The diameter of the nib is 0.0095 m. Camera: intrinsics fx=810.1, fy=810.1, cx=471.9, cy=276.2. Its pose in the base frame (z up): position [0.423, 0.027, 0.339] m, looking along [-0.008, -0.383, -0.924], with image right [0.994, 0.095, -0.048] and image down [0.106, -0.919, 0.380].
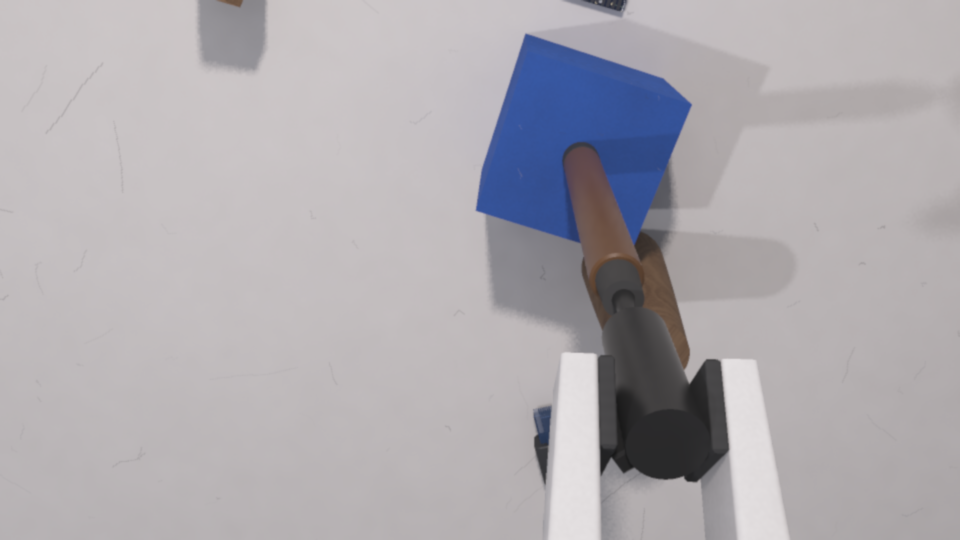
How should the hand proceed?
It's lined up and straight, so push it straight on.
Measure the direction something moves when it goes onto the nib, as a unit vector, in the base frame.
[0.00, 0.00, -1.00]
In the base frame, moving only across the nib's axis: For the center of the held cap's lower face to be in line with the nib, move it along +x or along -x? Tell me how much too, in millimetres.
0.0 mm
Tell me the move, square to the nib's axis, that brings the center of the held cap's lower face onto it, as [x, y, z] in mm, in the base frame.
[0.0, 0.0, 0.0]
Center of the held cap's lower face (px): (634, 336)
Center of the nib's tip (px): (627, 314)
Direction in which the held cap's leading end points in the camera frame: [0.05, -0.38, 0.92]
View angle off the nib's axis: 26 degrees
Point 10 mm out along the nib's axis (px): (634, 337)
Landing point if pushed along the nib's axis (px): (627, 314)
